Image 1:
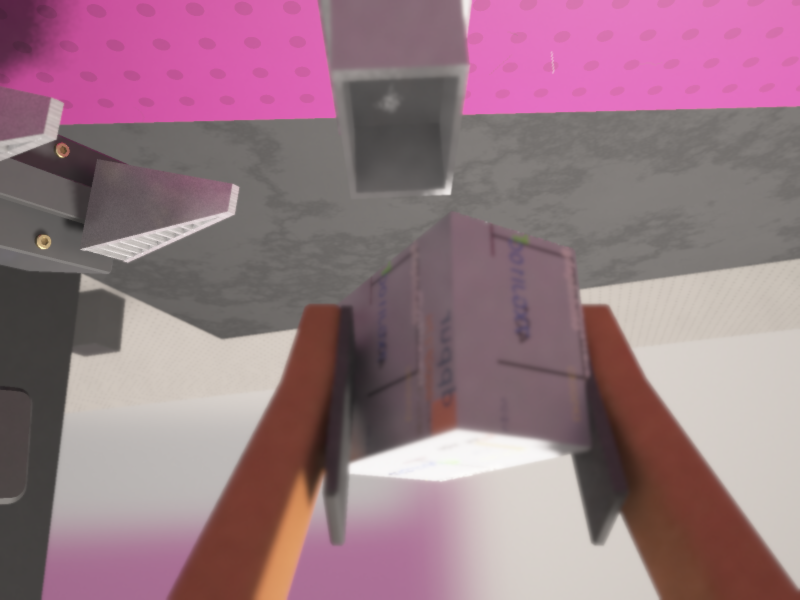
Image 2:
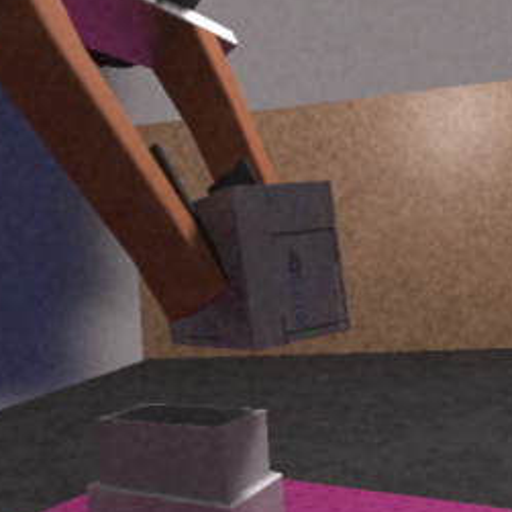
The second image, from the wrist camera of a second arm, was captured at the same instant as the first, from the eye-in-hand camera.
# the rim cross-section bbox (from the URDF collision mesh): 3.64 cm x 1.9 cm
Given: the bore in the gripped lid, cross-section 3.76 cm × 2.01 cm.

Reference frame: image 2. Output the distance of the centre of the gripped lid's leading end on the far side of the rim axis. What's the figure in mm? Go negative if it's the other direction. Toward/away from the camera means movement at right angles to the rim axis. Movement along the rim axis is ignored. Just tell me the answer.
-4
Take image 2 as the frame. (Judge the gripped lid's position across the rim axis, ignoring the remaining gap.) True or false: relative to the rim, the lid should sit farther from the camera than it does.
True
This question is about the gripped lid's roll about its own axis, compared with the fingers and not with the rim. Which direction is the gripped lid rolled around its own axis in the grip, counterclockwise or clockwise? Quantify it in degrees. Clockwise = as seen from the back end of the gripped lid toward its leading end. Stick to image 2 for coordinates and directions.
29° clockwise
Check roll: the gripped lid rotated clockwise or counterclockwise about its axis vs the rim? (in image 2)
clockwise
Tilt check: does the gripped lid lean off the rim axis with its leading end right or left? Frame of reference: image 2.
right
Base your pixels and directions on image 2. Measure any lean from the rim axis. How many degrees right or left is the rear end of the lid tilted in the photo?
5° left.
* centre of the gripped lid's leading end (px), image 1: (443, 279)
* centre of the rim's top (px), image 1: (400, 142)
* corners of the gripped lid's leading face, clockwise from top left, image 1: (335, 304), (450, 209), (574, 248), (438, 326)
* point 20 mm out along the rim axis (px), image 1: (407, 254)
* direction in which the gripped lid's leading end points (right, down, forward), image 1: [0.01, -0.92, 0.39]
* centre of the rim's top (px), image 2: (180, 414)
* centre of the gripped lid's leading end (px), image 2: (254, 337)
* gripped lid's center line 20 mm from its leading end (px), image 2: (241, 252)
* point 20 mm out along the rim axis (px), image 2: (175, 330)
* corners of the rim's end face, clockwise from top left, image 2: (95, 419), (146, 402), (265, 410), (223, 429)
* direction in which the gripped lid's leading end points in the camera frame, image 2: [0.14, 0.99, 0.04]
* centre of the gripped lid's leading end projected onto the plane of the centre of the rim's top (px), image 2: (258, 412)
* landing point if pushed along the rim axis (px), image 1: (436, 193)
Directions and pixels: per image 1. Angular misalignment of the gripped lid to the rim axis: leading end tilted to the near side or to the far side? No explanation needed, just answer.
far side
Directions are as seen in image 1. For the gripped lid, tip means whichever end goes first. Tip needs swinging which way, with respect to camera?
Toward the camera.
